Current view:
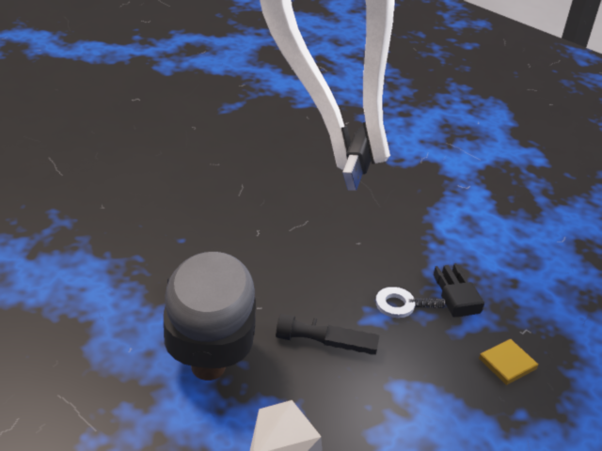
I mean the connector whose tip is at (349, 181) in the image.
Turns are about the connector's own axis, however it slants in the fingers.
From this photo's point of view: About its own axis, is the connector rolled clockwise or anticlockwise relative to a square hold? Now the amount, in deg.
clockwise, 13°
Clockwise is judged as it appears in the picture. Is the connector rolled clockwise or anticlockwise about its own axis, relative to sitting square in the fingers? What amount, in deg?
clockwise, 13°
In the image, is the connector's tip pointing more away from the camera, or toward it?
toward
